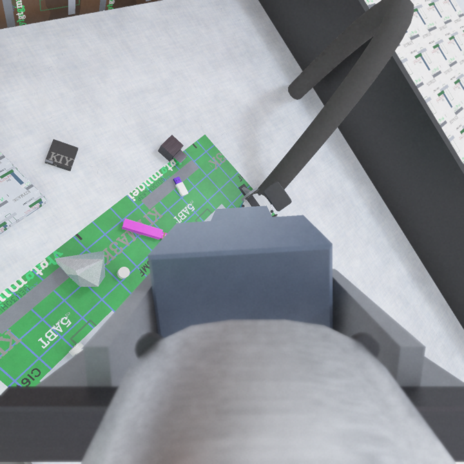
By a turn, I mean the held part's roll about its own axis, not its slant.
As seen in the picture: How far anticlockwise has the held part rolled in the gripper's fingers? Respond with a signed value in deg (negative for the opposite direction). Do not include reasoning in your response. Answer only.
4
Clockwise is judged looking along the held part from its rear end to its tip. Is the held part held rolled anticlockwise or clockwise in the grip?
Anticlockwise
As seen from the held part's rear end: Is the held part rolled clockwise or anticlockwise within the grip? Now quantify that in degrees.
Anticlockwise, 4 degrees
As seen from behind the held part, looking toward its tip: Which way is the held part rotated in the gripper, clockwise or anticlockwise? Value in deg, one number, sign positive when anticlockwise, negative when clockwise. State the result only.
4
